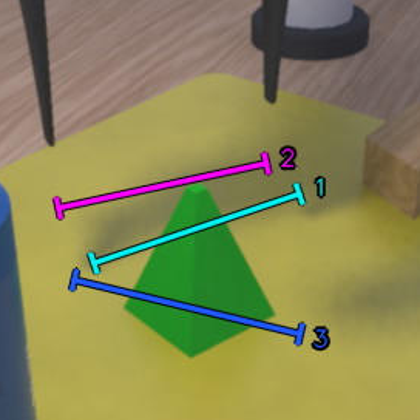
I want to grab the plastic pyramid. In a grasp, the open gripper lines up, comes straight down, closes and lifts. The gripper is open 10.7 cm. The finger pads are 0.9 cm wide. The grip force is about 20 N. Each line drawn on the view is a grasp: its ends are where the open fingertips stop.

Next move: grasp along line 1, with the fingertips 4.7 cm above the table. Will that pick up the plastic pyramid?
Yes
